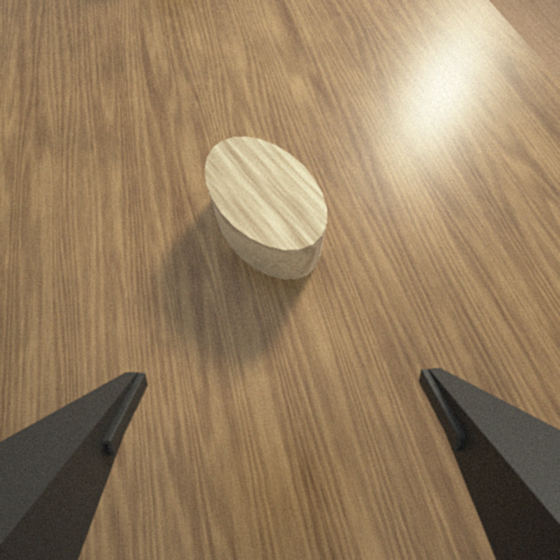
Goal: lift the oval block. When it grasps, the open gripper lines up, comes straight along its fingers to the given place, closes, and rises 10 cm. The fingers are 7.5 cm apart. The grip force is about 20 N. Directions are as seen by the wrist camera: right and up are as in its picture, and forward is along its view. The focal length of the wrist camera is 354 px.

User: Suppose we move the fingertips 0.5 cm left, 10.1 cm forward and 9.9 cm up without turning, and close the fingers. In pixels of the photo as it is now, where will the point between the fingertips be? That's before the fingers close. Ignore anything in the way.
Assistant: [271, 151]

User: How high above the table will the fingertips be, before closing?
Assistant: 7.2 cm

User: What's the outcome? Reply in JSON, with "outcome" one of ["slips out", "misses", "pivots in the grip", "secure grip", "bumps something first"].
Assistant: {"outcome": "misses"}

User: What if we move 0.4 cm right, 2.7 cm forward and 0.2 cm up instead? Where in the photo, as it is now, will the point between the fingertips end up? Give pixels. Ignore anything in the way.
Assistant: [293, 348]

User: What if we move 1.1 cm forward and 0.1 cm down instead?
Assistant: [282, 371]
